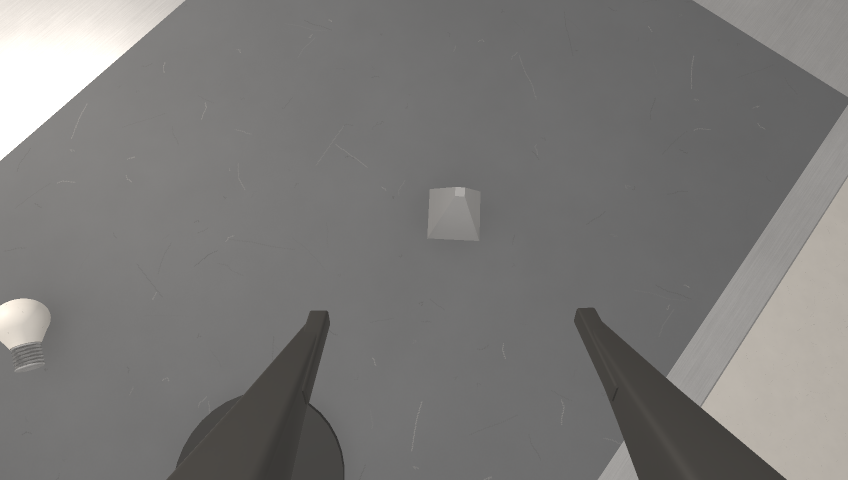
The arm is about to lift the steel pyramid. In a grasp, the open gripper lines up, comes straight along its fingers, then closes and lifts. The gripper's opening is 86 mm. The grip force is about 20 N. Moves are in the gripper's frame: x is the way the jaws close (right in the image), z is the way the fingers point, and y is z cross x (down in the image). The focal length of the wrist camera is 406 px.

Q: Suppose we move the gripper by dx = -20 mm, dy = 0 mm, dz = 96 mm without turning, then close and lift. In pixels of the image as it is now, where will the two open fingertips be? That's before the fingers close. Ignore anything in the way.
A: (326, 196) and (482, 195)

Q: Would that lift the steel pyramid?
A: Yes

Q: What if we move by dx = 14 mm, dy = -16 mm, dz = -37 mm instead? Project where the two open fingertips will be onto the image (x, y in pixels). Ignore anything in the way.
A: (348, 371) and (689, 368)

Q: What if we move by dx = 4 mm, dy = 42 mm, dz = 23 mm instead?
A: (360, 351) and (550, 349)

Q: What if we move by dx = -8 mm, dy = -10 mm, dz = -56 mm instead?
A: (238, 458) and (626, 454)

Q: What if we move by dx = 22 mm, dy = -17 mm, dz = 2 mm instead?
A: (388, 273) and (647, 270)

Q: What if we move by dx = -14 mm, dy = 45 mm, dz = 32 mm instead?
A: (325, 342) and (506, 340)

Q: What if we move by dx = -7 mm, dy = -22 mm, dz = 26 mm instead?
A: (317, 225) and (545, 222)

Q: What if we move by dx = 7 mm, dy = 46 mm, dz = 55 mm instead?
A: (374, 310) and (537, 308)

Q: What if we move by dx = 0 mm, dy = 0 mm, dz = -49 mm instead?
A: (292, 451) and (637, 447)
